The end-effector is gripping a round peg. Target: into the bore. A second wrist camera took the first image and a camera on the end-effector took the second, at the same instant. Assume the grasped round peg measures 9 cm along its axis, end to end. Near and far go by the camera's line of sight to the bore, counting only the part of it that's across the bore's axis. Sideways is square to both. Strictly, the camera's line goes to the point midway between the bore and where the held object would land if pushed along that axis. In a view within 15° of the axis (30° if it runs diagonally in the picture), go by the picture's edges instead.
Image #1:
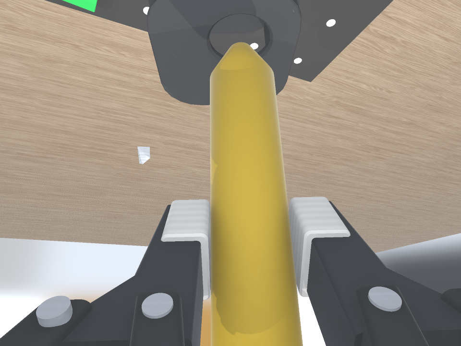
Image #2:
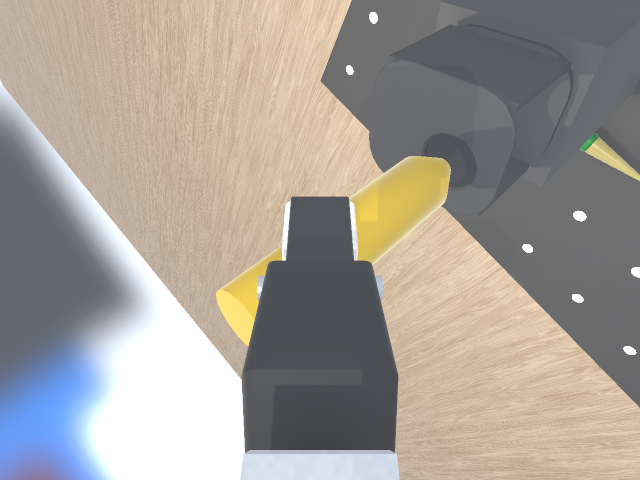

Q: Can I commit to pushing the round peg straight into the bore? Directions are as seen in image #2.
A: Yes. It's lined up and straight, so guide it straight in.
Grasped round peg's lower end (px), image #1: (240, 51)
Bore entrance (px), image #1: (239, 41)
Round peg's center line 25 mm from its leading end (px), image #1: (243, 113)
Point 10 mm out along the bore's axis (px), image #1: (241, 64)
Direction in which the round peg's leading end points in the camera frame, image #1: [-0.03, -0.91, 0.41]
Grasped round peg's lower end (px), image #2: (441, 168)
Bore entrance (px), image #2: (447, 162)
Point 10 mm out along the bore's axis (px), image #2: (431, 175)
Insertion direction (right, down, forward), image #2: [0.69, -0.52, 0.51]
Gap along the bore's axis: 4.2 mm
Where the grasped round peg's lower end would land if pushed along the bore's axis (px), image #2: (447, 162)
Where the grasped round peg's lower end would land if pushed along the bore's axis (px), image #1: (239, 41)
